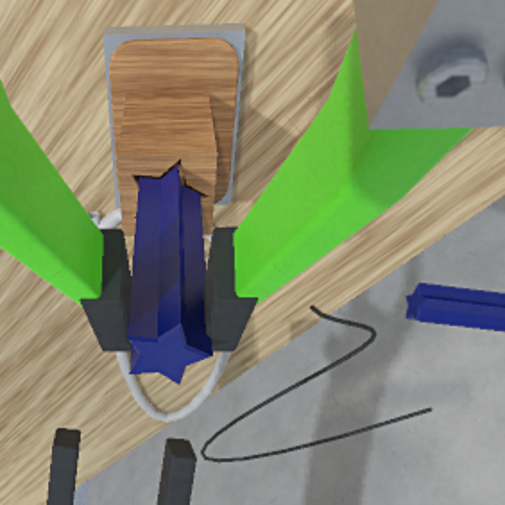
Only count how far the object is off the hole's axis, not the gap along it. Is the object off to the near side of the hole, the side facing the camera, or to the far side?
near
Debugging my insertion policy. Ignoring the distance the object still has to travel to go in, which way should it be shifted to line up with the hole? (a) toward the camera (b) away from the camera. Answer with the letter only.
b
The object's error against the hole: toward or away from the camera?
Toward
